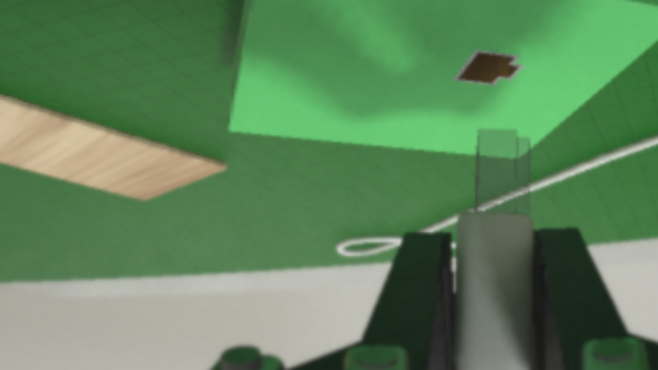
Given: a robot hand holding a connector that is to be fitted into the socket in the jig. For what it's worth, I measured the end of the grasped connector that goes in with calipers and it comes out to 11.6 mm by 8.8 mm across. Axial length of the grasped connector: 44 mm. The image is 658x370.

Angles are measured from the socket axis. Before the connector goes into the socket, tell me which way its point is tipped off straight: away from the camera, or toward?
Away
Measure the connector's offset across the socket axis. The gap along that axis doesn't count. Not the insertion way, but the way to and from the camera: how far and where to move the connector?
4 mm farther from the camera
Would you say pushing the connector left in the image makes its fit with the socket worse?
No
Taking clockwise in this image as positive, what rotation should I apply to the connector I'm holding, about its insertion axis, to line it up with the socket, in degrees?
+21°
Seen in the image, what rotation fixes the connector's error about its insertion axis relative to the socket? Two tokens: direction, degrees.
clockwise 21
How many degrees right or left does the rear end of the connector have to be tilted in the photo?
3° right.
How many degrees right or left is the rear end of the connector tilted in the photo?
3° left.
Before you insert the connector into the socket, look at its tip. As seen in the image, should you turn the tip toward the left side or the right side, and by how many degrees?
The left side, 3 degrees
